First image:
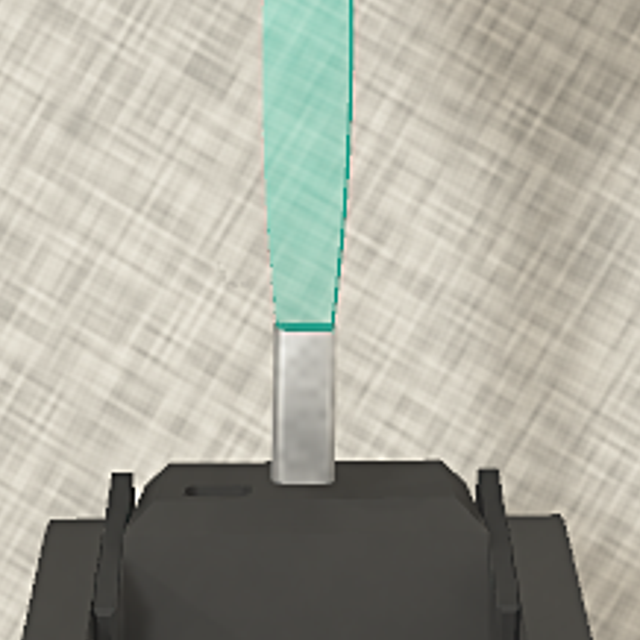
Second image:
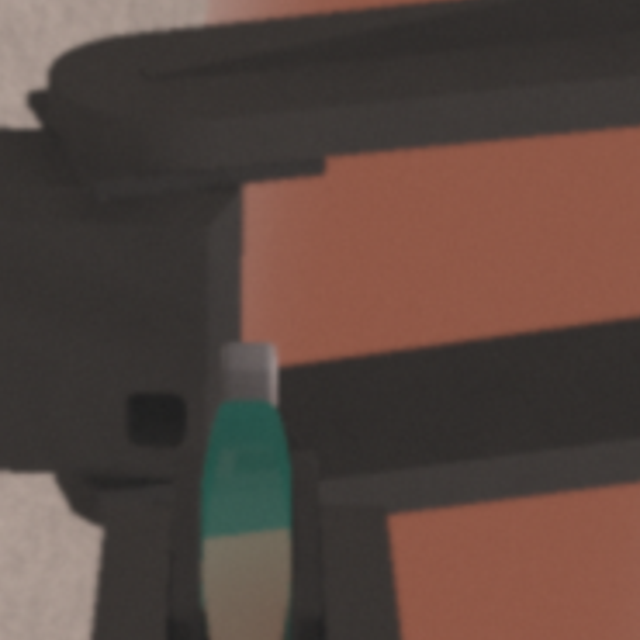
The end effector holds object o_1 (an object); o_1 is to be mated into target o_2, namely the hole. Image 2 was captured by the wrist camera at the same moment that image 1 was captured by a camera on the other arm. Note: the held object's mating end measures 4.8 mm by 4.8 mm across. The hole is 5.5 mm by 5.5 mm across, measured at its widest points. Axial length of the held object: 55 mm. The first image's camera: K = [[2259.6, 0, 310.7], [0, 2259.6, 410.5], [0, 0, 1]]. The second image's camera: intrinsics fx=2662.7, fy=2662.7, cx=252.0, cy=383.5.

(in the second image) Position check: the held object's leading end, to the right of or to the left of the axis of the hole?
right

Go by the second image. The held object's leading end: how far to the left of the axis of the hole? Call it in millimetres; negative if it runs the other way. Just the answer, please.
-7

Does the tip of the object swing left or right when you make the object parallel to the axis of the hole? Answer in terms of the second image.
right

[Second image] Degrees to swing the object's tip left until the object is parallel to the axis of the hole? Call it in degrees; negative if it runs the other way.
-2.3

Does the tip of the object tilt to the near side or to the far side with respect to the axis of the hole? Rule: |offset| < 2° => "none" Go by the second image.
none

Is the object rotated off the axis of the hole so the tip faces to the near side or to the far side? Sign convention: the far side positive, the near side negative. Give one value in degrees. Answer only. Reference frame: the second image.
1.3

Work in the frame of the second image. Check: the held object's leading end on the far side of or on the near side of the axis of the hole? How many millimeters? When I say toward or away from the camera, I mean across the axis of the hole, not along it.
near side, 8 mm

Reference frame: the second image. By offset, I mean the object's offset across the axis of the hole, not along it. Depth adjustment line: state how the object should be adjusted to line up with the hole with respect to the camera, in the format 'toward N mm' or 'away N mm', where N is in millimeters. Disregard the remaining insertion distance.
away 8 mm

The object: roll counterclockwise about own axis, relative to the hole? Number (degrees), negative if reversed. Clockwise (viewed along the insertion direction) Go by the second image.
1.2

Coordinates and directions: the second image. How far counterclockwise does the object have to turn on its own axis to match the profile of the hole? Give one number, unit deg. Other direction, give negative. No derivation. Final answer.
-1.2

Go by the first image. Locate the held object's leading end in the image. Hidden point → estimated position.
[303, 478]

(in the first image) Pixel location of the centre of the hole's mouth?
[218, 490]

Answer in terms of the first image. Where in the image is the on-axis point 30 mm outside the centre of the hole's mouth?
[213, 117]

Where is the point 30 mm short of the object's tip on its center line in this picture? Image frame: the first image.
[306, 86]

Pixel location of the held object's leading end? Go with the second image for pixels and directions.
[248, 365]

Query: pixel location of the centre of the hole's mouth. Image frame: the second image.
[155, 420]

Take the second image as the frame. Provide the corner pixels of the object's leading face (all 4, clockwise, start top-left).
[220, 340], [275, 340], [275, 390], [220, 390]

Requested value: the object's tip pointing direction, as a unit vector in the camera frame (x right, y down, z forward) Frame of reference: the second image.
[0.00, -0.43, 0.90]

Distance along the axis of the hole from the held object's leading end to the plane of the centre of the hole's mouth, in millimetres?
2 mm

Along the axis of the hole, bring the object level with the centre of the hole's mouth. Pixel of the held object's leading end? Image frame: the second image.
[249, 354]

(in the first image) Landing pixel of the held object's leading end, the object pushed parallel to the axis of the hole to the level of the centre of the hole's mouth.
[303, 507]

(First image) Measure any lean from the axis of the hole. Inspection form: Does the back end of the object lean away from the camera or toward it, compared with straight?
The back end leans 2.5° toward the camera.

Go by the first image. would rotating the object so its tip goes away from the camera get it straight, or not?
no
